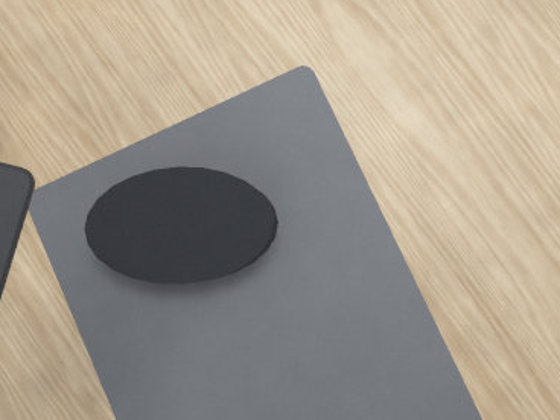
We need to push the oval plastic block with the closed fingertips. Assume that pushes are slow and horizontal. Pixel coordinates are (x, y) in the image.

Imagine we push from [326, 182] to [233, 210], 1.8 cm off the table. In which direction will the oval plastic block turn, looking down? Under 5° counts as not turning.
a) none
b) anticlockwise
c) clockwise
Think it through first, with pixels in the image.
In the image, it goes mostly left.
The center of mass is at [184, 225].
The push's line passes through the center of mass.
Pushing left, through the center of mass, slides it with almost no turn.
Answer: a
